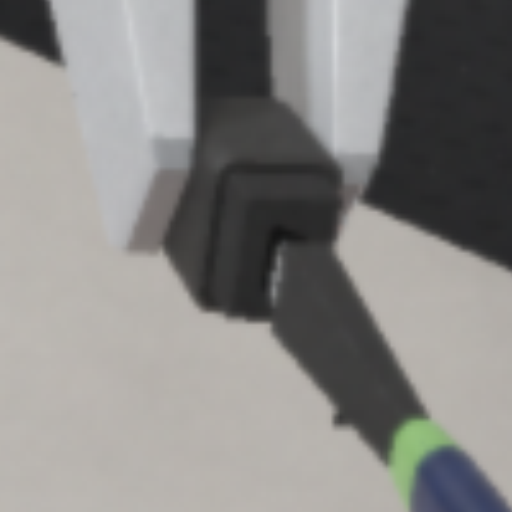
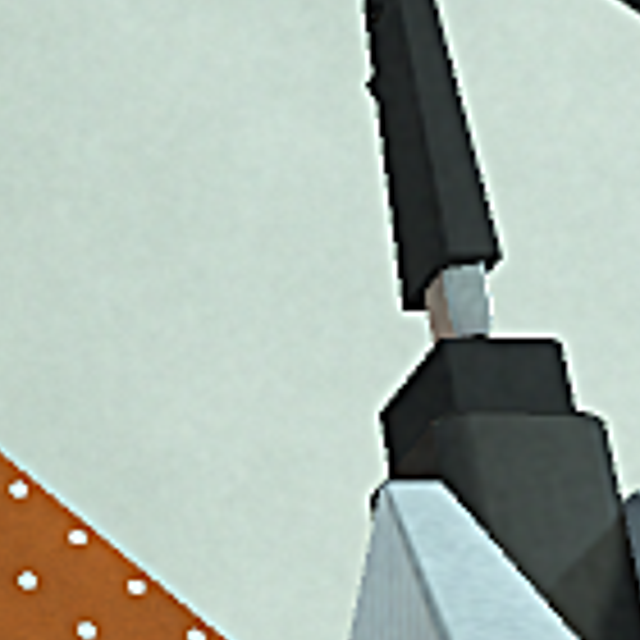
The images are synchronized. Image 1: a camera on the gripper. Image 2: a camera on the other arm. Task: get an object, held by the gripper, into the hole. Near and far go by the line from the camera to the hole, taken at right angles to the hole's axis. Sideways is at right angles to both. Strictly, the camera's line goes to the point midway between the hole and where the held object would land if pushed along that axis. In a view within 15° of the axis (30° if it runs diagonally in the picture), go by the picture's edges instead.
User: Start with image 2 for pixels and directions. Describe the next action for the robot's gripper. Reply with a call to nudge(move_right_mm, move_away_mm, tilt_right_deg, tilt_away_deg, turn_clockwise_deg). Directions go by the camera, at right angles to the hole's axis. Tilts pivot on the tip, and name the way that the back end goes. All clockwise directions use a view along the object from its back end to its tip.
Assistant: nudge(-0.1, -0.2, 0, 0, 0)
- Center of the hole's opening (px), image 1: (284, 260)
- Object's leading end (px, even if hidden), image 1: (287, 270)
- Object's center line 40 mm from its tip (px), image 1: (420, 459)
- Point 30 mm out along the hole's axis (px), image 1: (379, 394)
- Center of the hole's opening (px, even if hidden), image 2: (467, 374)
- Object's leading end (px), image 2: (463, 347)
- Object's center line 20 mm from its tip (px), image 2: (414, 88)
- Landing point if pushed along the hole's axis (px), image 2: (469, 375)
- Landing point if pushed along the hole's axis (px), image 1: (281, 262)
